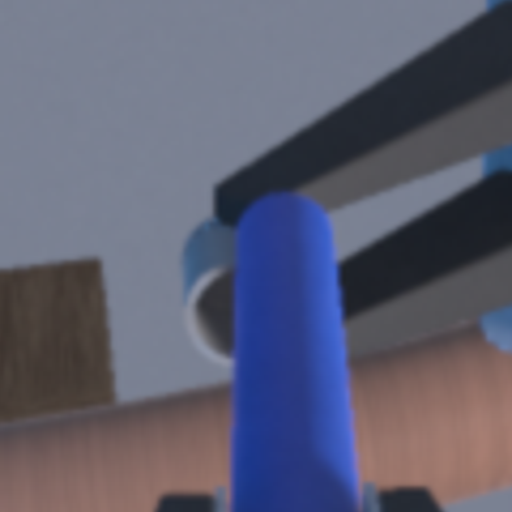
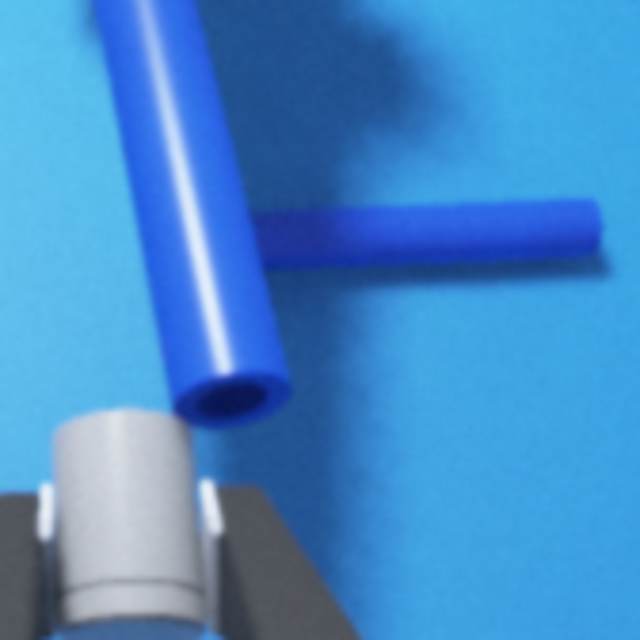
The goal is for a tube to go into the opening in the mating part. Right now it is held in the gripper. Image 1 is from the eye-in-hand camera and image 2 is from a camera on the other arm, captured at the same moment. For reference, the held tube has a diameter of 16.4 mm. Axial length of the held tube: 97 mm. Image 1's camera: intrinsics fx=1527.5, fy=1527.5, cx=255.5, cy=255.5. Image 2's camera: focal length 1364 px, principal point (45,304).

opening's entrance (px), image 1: (242,314)
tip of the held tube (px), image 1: (284,236)
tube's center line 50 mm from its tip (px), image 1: (290,388)
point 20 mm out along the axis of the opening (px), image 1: (250,360)
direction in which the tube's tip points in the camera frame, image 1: [0.00, -0.44, 0.90]
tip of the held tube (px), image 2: (231,401)
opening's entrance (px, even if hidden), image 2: (122,438)
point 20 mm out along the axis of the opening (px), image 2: (116,312)
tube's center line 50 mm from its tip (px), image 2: (169,120)
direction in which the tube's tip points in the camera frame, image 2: [0.12, 0.84, -0.54]
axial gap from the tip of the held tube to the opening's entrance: 0.0019 m
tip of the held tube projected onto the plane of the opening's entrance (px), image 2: (232,413)
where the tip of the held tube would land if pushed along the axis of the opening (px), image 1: (283,233)
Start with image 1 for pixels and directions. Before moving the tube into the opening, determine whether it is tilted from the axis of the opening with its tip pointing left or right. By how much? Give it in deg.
right, 5°
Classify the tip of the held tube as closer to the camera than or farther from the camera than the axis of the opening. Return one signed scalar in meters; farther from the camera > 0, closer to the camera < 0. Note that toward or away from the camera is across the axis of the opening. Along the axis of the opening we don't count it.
-0.0132
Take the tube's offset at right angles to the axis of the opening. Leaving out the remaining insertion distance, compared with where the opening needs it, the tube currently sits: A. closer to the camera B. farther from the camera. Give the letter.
A
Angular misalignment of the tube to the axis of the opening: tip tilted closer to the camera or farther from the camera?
closer
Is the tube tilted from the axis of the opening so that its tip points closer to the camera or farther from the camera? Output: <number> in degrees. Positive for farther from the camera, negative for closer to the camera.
-5
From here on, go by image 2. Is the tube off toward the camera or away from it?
toward
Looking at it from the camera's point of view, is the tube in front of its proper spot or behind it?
front
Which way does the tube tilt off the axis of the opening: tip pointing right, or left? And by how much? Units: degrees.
right, 6°
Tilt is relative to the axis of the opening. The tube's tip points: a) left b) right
b
